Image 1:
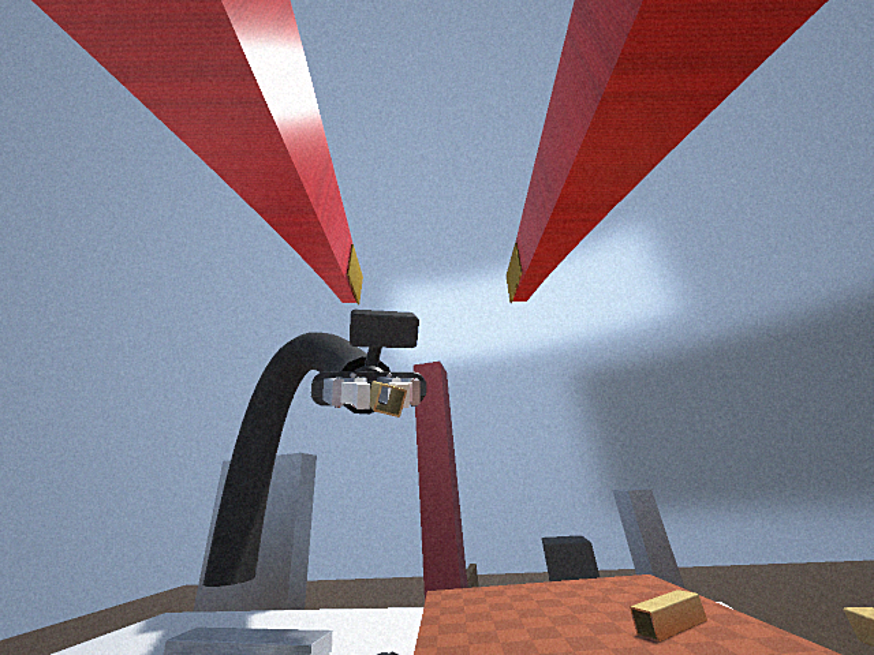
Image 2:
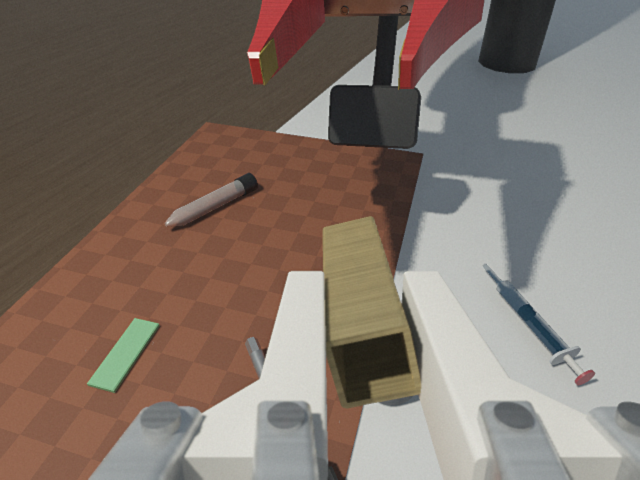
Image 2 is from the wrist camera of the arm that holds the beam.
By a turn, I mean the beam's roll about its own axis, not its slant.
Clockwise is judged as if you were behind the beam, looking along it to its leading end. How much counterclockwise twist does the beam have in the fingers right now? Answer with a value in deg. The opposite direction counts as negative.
14

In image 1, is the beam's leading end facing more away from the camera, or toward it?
toward
